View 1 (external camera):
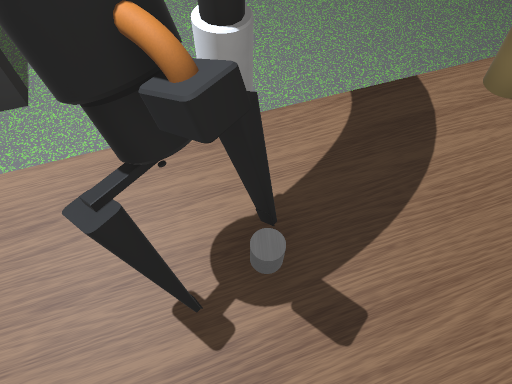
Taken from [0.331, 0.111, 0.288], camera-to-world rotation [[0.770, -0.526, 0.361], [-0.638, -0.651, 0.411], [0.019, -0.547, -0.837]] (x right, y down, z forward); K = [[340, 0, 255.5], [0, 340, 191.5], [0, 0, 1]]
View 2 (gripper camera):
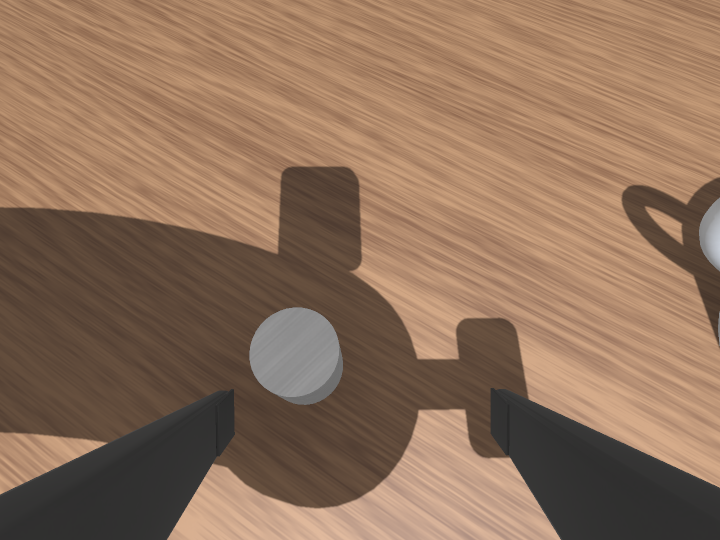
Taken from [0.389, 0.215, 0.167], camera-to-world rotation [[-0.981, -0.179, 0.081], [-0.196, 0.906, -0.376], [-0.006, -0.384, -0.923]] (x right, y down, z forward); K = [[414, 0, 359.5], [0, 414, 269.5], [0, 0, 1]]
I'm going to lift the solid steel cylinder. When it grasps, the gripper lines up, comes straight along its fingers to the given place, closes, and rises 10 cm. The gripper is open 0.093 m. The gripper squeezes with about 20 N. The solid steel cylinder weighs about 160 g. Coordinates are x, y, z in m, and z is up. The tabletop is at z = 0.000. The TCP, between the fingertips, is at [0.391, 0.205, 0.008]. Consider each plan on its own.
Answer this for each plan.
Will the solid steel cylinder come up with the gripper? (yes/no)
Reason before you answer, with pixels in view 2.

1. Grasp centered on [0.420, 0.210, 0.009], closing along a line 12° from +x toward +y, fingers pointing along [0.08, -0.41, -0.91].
Open fingertips: [155, 410] and [410, 409]
Their height above the table: 0.009 m
Way in: clear.
The fingers overlap it by 0.012 m from their tips.
They meet a corner or a slope.
That's too steep for friction to hold.
Answer: no

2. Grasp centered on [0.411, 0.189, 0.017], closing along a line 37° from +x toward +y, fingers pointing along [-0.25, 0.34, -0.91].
Open fingertips: [194, 411] and [430, 300]
Their height above the table: 0.017 m
Way in: clear.
The fingers overlap it by 0.018 m from their tips.
Width at the pads: 0.029 m
Once gripped, the pads press on it head-on.
Weight: about 160 g
Center of mass: [300, 358]
The pads can hold that.
Answer: yes

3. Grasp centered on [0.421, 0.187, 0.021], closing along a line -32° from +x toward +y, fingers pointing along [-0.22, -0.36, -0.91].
Open fingertips: [209, 259] and [388, 436]
Their height above the table: 0.021 m
Way in: clear.
The fingers overlap it by 0.014 m from their tips.
Width at the pads: 0.029 m
Once gripped, the pads press on it head-on.
Weight: about 160 g
Center of mass: [300, 358]
The pads can hold that.
Answer: yes

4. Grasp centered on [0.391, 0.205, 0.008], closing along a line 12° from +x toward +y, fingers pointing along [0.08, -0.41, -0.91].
Open fingertips: [234, 411] and [490, 410]
Their height above the table: 0.008 m
Way in: clear.
The fingers overlap it by 0.011 m from their tips.
They only catch its edge, so the first finger pushes it aside.
Answer: no

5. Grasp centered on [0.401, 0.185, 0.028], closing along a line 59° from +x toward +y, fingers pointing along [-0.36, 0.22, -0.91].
Open fingertips: [241, 452] and [430, 249]
Their height above the table: 0.028 m
Way in: clear.
The fingers overlap it by 0.005 m from their tips.
Width at the pads: 0.029 m
Once gripped, the pads press on it head-on.
Weight: about 160 g
Center of mass: [300, 358]
The pads can hold that.
Answer: yes
